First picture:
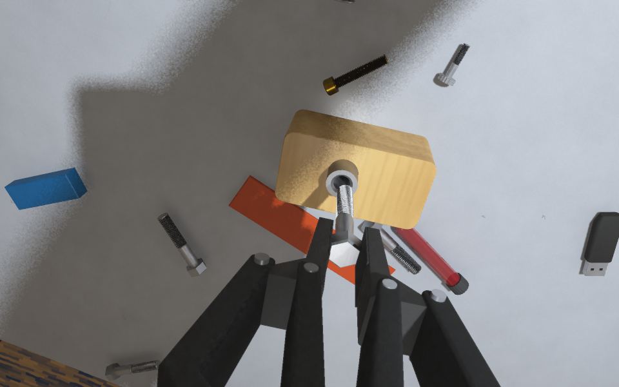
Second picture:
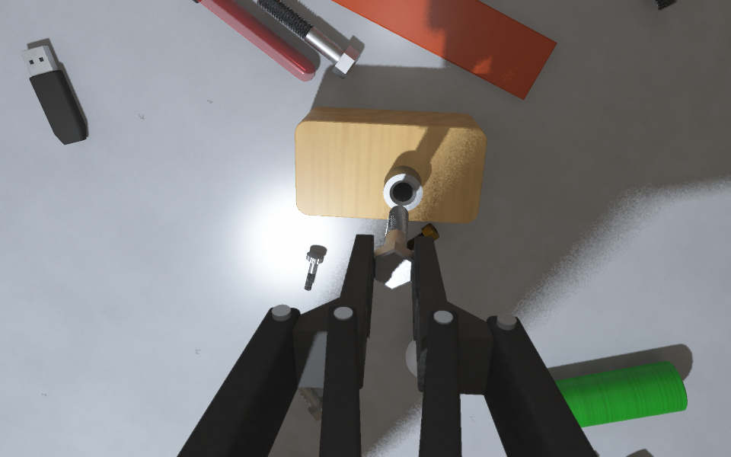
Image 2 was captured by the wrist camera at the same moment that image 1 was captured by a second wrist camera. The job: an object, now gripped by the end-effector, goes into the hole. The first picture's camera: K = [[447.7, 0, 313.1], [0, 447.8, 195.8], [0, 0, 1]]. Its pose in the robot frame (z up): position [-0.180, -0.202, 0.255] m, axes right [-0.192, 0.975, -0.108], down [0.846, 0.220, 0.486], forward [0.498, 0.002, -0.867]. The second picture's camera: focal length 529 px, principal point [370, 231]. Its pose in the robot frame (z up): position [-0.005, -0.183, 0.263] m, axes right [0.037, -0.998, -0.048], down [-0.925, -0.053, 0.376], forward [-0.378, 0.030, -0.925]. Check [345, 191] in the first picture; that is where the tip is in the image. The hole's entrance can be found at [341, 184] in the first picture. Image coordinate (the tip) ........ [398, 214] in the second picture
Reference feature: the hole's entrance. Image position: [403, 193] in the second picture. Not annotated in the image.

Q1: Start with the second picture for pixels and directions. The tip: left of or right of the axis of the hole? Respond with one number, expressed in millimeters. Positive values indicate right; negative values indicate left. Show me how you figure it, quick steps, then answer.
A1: Tip at [398, 214], hole at [403, 193]
Gap along the axis ≈ 14.5 mm
Pushed straight in, it lands at [398, 202]
Its miss has a component of 4.4 px left
Scale that way ≈ 2.37 px/mm
Offset = 4.4 / 2.37 = 1.9 mm
Final answer: -1.9
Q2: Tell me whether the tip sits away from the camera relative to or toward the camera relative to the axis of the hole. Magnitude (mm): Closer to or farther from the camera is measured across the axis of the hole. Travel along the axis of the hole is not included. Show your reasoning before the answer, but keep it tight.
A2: The second picture: tip at [398, 214], hole at [403, 193]
The first picture: tip at [345, 191], hole at [341, 184]
Let g be the gap along the axis, d the offset away from the second picture's camera, and s the offset to the right in the second picture
s ≈ -1.9 mm
In the second picture it looks 8.4 mm out along the axis: 0.31 g + 0.95 d + 0.01 s = 8.4
In the first picture it looks 3.2 mm out along the axis: 0.47 g - 0.88 d - 0.04 s = 3.2
Solving: g = 14.4 mm, d = 4.2 mm
Final answer: Away, 4.2 mm
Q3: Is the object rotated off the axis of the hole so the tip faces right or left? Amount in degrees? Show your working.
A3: Tip at [398, 214]
50 mm back along its center line: [393, 269]
If it were straight, that would be at [399, 269]
The difference has a component of 6.1 px left
At about 3.22 px/mm, that's 6.1 / 3.22 = 1.9 mm
Its tail end leans asin(1.9 / 50) = 2° that way, so its tip points right
Final answer: Right, 2°
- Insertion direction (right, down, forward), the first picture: [0.11, -0.49, 0.87]
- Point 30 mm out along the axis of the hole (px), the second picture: [403, 218]
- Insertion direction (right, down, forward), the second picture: [0.05, -0.38, 0.93]
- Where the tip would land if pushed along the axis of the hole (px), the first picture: [346, 178]
